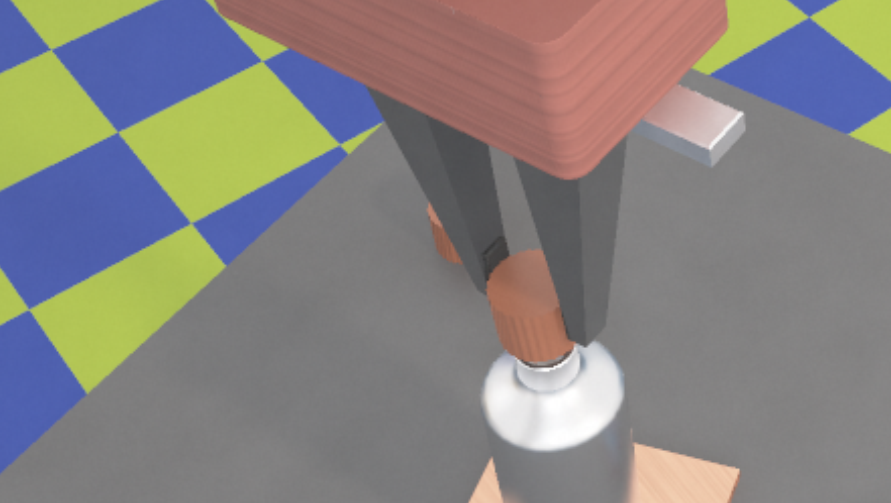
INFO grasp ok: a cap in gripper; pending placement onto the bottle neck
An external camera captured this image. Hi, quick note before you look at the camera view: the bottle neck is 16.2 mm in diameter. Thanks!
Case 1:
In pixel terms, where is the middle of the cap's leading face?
(541, 327)
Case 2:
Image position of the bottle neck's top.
(544, 344)
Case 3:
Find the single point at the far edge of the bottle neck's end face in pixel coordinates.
(540, 320)
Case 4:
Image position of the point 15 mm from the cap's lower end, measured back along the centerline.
(532, 290)
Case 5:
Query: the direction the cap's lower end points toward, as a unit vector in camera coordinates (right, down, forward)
[0.03, 0.70, 0.71]
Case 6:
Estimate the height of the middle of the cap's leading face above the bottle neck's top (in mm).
6.9 mm
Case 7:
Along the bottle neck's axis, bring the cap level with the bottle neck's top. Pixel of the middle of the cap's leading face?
(544, 344)
